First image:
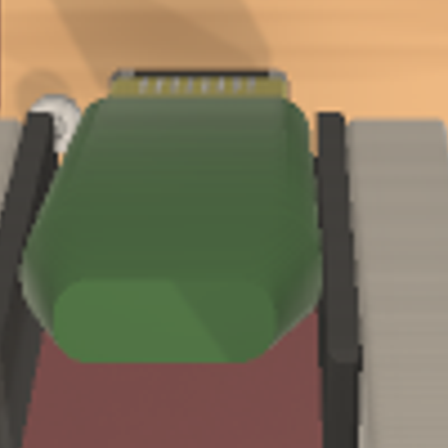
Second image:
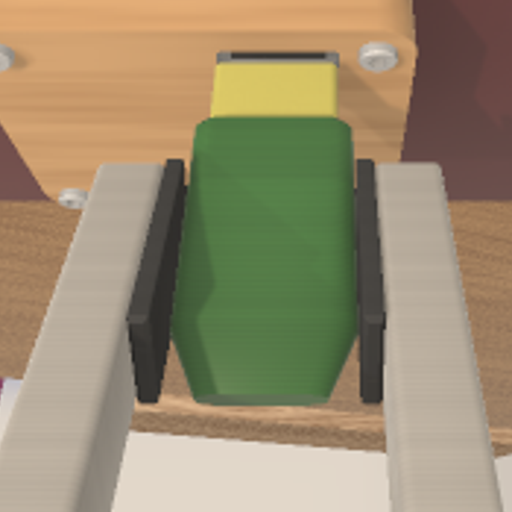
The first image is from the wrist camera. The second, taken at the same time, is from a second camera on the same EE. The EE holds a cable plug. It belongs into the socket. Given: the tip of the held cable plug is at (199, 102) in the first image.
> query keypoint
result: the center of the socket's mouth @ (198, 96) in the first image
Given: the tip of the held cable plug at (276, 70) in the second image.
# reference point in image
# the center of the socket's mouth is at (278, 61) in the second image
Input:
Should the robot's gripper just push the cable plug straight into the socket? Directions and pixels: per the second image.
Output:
Yes. It's lined up and straight, so push it straight in.
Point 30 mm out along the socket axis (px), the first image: (174, 247)
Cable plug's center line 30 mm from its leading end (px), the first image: (174, 258)
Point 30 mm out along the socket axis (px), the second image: (267, 298)
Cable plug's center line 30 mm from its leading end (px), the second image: (265, 313)
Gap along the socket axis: 1.5 mm
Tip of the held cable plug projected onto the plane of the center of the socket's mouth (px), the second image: (277, 61)
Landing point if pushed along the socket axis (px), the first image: (200, 96)
